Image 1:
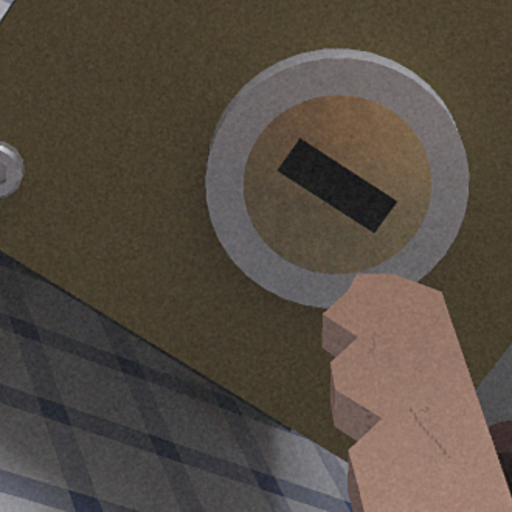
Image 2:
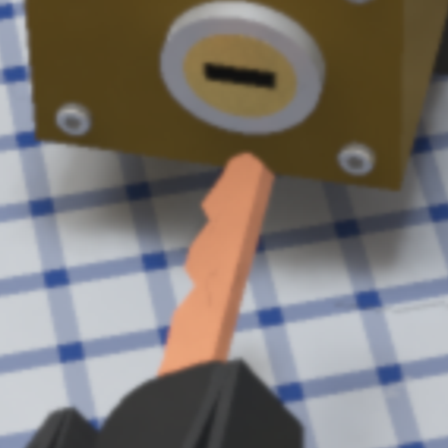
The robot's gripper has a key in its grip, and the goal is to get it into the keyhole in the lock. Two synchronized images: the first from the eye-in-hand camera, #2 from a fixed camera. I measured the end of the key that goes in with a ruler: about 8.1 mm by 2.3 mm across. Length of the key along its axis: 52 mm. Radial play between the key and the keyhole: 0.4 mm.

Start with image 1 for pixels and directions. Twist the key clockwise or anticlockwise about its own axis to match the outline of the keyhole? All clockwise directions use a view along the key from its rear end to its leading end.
clockwise

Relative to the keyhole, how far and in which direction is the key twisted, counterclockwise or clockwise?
It's twisted 33° counterclockwise.

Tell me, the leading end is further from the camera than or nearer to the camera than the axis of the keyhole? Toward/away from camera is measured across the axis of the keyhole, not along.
further

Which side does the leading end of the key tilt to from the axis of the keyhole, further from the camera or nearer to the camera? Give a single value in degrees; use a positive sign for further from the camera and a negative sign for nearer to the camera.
-1

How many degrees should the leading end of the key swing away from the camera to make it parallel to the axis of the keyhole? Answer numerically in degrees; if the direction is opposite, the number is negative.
1

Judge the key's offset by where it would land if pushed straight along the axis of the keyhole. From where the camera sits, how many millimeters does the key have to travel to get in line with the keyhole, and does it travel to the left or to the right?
1.4 mm, to the left

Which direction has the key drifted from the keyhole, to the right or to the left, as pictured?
It has drifted to the right.

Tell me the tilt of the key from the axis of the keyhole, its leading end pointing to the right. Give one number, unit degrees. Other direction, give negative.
-1

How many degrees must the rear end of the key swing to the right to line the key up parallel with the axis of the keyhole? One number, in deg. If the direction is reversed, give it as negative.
-1
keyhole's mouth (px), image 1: (337, 185)
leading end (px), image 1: (374, 289)
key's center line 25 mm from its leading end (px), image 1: (420, 484)
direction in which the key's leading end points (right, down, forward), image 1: [-0.03, -0.28, 0.96]
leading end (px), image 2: (245, 161)
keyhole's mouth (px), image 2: (240, 75)
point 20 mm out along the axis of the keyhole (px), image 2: (201, 194)
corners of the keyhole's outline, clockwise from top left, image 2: (203, 61), (276, 71), (276, 89), (204, 79)
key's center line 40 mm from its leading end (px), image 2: (174, 425)
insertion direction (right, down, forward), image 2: [0.13, -0.63, 0.76]
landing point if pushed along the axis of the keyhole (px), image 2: (268, 88)
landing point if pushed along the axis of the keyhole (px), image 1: (363, 226)

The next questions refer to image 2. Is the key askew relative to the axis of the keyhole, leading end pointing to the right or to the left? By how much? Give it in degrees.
left, 2 deg
